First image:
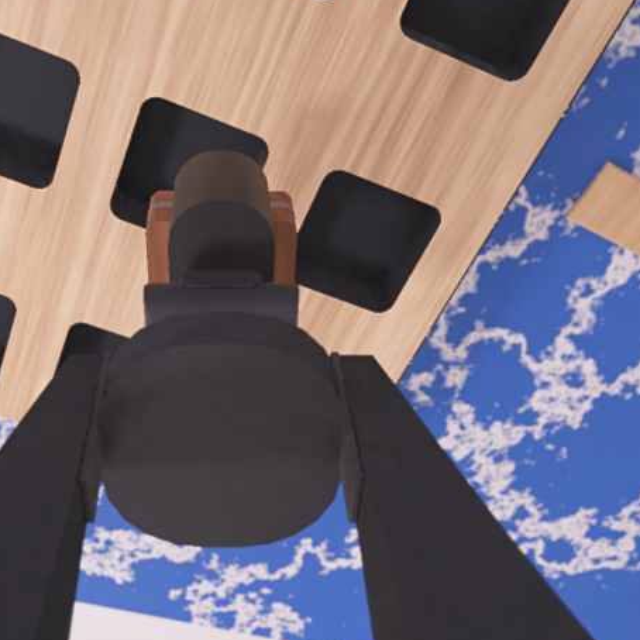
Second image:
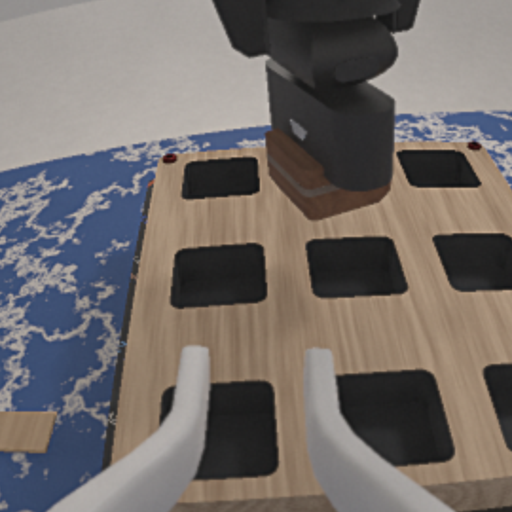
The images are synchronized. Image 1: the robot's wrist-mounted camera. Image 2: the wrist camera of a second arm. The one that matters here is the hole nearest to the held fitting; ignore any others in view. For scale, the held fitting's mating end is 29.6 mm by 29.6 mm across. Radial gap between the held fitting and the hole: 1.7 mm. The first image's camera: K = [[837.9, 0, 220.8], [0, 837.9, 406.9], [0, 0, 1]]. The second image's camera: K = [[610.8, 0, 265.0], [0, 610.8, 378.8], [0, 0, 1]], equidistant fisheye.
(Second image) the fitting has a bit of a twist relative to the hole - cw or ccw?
ccw

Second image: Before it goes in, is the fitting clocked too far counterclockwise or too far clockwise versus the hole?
counterclockwise

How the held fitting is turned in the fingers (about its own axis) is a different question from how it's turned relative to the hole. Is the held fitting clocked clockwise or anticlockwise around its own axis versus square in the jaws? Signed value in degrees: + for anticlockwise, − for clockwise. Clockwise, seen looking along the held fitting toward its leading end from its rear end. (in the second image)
0

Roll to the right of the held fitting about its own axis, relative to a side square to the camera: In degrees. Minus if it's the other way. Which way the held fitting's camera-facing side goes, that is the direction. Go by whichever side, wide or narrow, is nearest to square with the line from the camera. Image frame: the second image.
28

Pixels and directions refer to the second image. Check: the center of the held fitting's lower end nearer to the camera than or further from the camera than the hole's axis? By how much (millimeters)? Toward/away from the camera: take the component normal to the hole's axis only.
Nearer, 1.4 mm

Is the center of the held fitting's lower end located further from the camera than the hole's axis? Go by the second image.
No

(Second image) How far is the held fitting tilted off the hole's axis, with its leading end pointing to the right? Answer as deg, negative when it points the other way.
2

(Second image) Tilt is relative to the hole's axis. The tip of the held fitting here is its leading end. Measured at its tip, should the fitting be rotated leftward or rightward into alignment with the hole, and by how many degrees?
Leftward, 2°
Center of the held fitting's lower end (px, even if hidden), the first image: (221, 245)
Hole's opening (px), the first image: (187, 179)
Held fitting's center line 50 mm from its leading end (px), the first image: (221, 376)
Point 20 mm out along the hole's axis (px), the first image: (182, 211)
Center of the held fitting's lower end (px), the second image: (328, 192)
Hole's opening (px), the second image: (355, 265)
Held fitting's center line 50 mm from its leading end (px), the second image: (323, 42)
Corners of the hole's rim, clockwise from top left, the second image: (304, 239), (391, 235), (410, 294), (313, 299)
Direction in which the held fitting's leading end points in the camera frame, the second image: [0.08, 0.65, 0.75]
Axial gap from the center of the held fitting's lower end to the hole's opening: 30.5 mm
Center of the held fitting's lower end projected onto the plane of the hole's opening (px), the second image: (327, 266)
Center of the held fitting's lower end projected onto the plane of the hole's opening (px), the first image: (224, 194)
